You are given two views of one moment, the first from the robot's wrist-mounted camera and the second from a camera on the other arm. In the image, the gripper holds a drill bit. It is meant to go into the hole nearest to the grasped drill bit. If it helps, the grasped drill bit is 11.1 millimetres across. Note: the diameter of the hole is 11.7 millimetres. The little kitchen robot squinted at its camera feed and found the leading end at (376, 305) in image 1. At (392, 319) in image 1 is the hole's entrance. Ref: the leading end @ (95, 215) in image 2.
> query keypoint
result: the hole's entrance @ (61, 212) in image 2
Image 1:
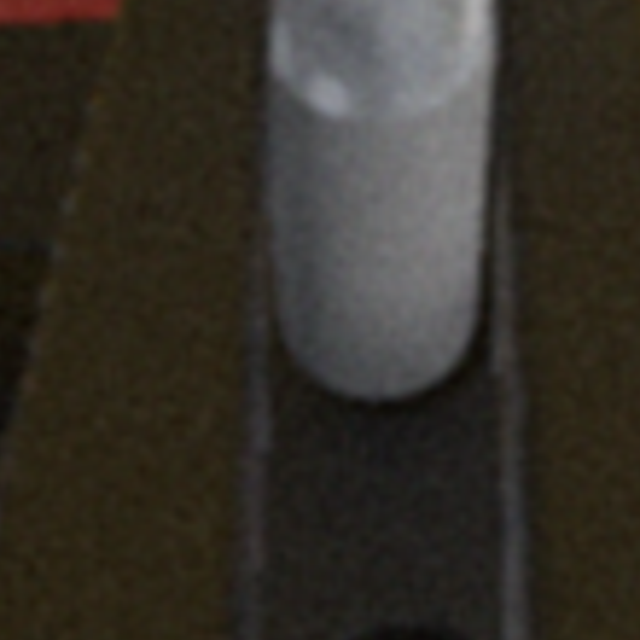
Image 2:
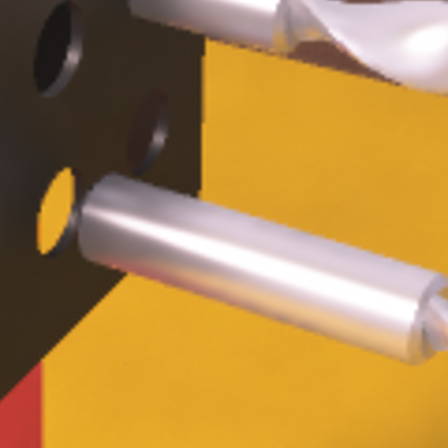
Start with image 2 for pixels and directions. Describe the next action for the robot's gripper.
Swing the drill bit's back end 3 degrees further from the camera, pivoting on its leading end. Move the drill bit 1 mm toward the bottom of the picture. Then slide it straight in.
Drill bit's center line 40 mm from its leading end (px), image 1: (375, 52)
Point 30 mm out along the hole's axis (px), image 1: (360, 129)
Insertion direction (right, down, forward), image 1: [0.06, 0.51, 0.86]
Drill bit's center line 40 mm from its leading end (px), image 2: (385, 306)
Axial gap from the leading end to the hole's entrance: 4 mm
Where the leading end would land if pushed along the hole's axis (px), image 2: (64, 205)
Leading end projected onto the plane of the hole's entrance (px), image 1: (381, 331)
